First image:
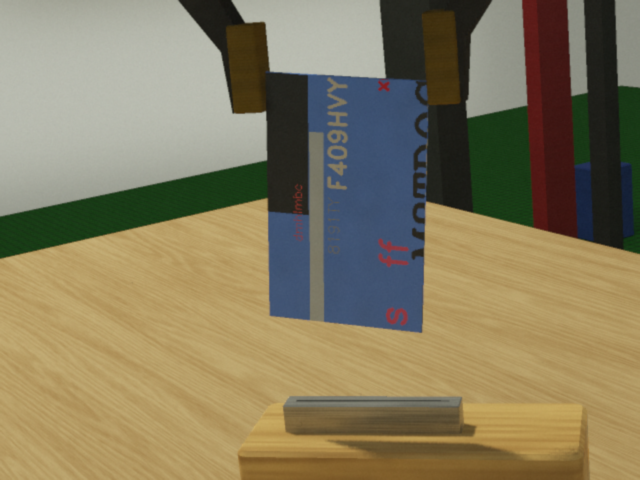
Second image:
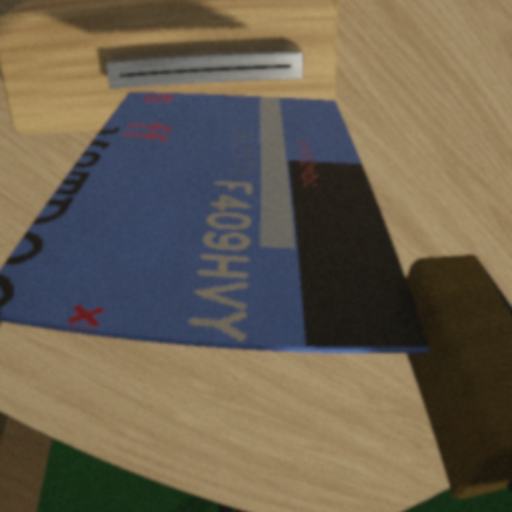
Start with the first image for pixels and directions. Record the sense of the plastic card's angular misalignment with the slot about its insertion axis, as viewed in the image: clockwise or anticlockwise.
clockwise

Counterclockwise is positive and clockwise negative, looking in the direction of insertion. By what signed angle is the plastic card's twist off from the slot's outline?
-3°

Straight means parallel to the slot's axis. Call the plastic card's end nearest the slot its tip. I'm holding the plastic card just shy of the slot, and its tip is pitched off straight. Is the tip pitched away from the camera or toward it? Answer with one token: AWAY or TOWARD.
AWAY

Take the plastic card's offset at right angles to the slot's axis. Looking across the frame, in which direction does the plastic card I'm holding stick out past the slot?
To the left.

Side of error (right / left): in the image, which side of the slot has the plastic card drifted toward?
Left

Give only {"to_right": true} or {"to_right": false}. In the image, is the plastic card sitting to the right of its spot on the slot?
{"to_right": false}

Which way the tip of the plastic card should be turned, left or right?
It should be turned to the right.

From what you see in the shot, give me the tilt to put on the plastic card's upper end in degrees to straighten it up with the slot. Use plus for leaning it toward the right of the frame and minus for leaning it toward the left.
-5°
